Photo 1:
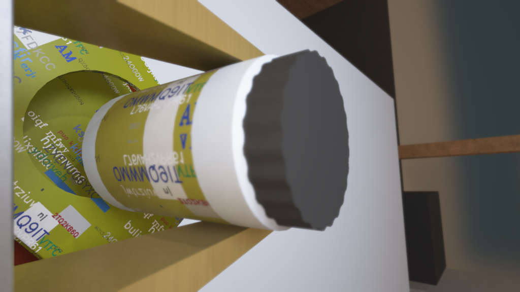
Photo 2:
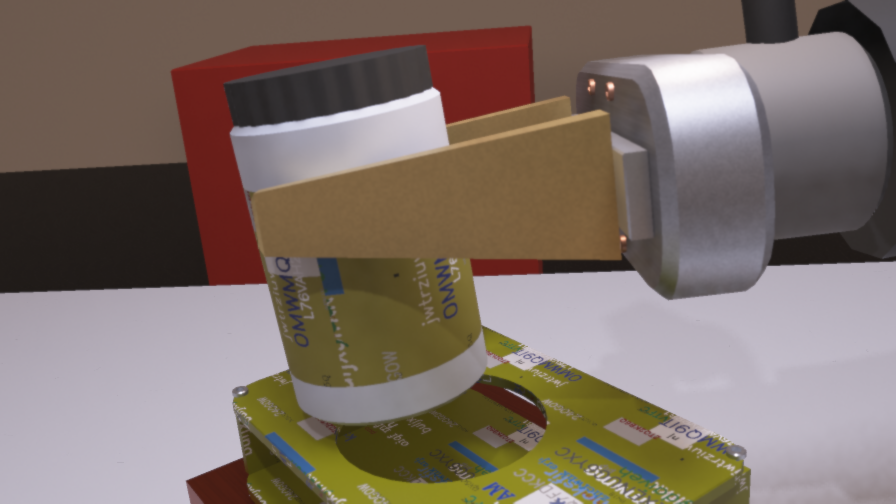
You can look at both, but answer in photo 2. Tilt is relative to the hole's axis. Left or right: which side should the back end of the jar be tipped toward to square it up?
Right
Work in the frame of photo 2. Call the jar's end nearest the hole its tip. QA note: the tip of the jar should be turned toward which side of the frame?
Left
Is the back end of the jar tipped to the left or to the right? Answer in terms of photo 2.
left
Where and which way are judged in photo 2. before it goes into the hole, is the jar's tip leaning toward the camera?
yes
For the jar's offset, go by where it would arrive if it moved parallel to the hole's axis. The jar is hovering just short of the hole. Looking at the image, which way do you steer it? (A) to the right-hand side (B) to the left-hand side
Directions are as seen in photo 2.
A
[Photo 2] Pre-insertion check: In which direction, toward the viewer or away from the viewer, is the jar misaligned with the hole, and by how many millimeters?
Away from the viewer, 12 mm
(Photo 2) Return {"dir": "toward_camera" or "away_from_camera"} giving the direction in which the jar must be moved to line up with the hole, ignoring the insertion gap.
{"dir": "toward_camera"}
